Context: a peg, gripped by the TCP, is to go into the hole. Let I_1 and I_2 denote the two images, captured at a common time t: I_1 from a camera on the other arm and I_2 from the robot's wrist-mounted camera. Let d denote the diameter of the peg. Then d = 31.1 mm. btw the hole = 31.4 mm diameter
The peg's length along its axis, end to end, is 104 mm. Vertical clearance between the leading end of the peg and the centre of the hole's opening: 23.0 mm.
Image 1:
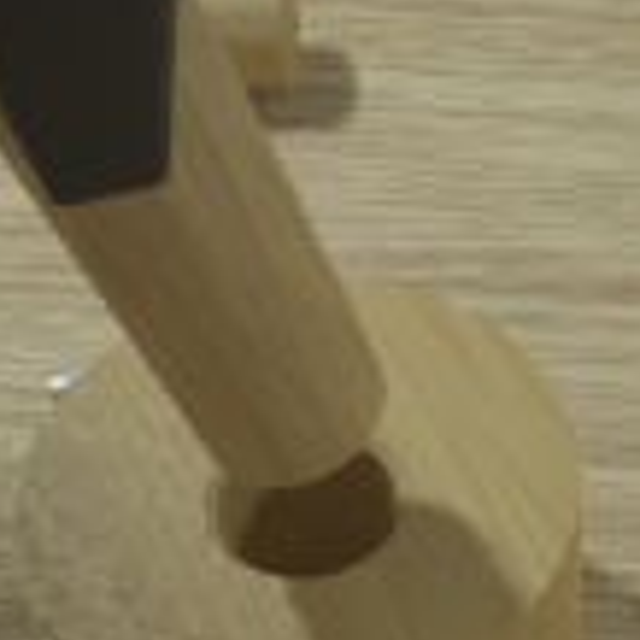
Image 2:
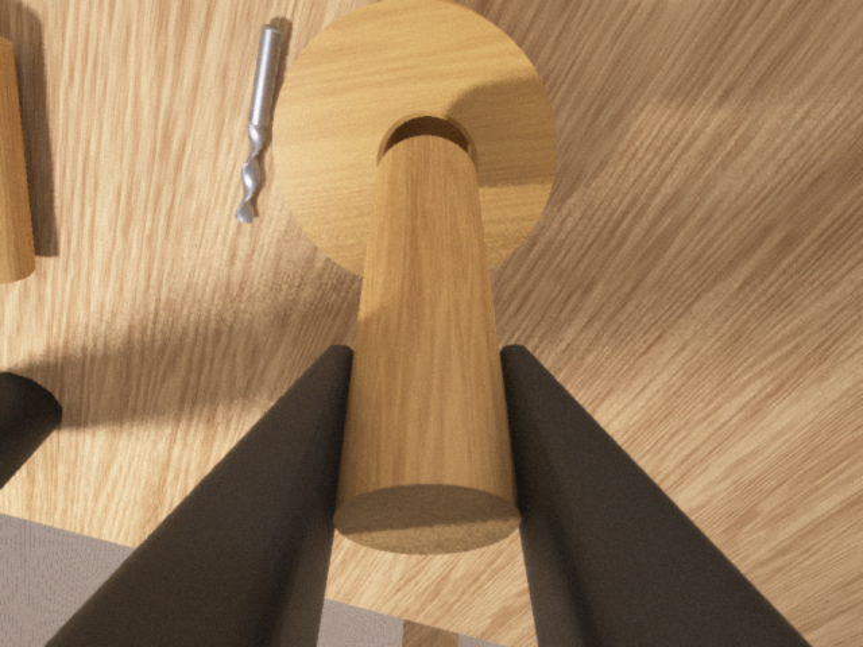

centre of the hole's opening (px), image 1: [305, 498]
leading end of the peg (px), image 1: [293, 405]
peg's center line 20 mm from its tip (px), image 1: [247, 327]
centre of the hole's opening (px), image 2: [427, 165]
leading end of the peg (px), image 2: [426, 183]
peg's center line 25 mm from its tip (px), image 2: [426, 233]
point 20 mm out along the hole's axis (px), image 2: [425, 183]
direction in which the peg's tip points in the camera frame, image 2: [-0.01, -0.74, 0.67]
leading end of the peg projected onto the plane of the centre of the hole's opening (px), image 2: [429, 162]
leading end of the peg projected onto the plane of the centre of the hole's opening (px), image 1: [311, 499]
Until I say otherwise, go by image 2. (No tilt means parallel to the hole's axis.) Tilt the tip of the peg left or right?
Right
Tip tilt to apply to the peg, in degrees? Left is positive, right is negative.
-4°
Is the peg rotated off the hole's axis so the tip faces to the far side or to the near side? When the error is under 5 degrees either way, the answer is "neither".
near side
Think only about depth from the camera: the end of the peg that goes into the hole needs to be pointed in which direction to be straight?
Away from the camera
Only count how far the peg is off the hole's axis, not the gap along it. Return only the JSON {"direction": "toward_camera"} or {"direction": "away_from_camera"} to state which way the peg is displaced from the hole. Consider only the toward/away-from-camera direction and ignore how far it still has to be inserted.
{"direction": "toward_camera"}
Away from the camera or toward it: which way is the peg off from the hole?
toward
